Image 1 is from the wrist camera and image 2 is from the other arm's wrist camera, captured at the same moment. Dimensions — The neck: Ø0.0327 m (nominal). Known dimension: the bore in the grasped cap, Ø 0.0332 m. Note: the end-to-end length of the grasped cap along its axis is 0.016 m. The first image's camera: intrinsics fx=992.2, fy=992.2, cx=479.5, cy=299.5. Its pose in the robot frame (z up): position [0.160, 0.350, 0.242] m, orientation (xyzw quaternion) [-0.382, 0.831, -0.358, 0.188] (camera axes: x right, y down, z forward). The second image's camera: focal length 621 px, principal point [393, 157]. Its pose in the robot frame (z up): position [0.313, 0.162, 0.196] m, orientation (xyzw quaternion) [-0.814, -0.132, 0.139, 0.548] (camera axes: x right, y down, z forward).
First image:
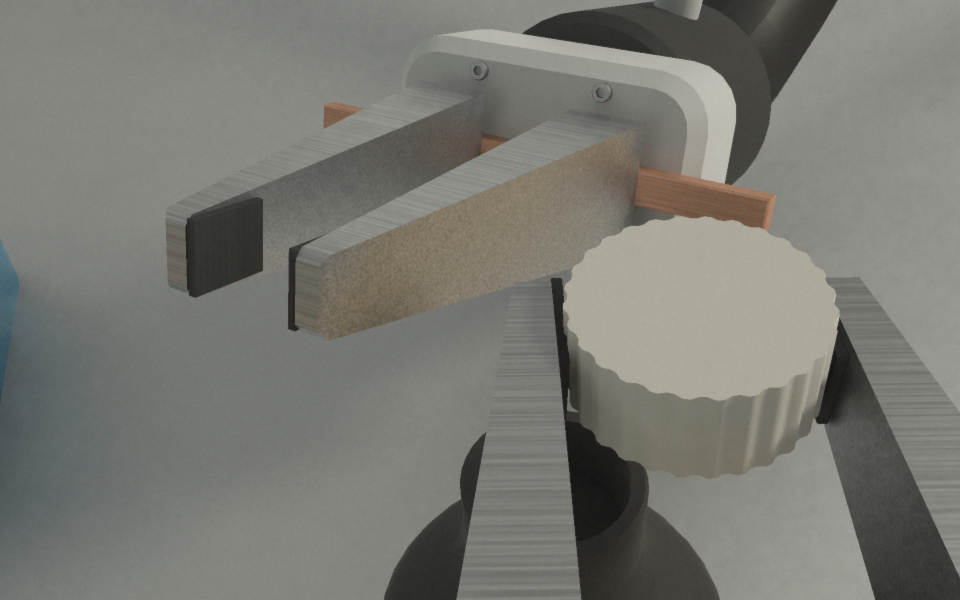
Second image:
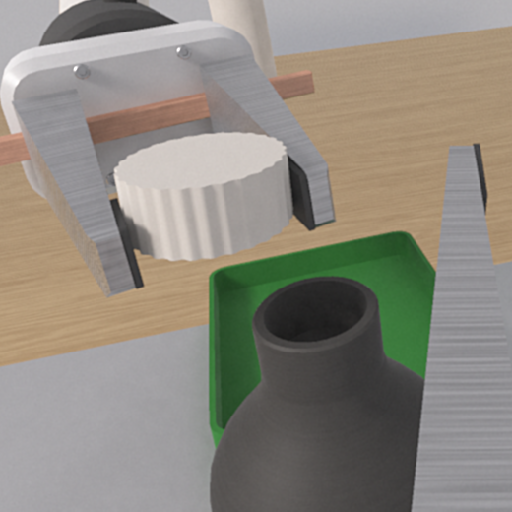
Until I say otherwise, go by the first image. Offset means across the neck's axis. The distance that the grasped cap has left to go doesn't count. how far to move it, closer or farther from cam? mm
farther, 2 mm
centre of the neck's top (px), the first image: [553, 478]
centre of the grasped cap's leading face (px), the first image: [691, 377]
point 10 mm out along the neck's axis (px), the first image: [554, 441]
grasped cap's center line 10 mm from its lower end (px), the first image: [695, 329]
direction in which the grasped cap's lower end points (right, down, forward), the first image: [0.08, 0.74, 0.67]
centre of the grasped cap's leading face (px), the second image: [213, 221]
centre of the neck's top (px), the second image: [315, 309]
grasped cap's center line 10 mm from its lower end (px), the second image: [206, 181]
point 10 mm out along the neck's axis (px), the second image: [310, 275]
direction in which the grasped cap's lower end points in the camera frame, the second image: [0.04, 0.94, 0.34]
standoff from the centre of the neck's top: 30 mm
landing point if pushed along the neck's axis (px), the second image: [235, 326]
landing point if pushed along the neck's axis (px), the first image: [672, 498]
